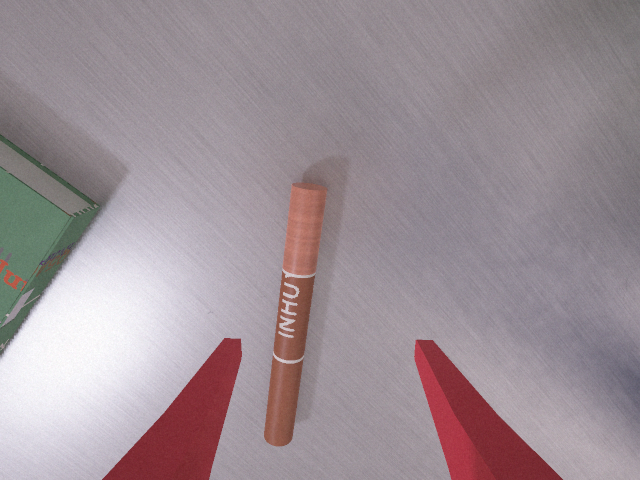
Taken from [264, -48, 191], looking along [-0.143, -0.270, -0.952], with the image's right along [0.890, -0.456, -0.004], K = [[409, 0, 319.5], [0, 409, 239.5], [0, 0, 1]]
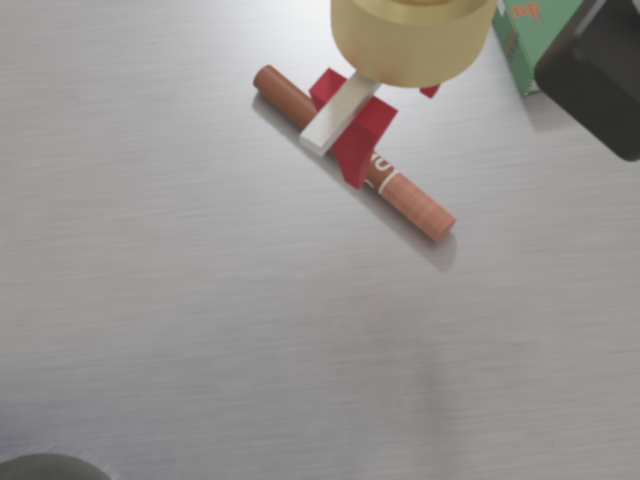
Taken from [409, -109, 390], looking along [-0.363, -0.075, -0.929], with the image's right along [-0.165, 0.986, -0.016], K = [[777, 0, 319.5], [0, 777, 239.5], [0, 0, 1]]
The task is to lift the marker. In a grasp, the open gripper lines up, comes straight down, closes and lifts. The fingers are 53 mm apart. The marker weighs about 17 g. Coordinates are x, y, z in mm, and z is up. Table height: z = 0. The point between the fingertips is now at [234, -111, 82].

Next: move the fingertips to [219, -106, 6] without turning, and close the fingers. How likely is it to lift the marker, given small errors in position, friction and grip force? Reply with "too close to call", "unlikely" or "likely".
likely

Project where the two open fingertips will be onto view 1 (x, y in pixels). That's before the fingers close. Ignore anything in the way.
[240, 264] and [349, 265]

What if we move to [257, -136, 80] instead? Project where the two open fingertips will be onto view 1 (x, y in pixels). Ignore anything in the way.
[343, 375] and [510, 377]

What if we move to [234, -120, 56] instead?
[267, 328] and [409, 329]

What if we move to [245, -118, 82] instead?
[283, 350] and [456, 351]

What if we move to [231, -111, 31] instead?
[257, 284] and [382, 285]

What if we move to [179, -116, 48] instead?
[148, 363] and [278, 364]

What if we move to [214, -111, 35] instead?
[220, 304] and [346, 305]
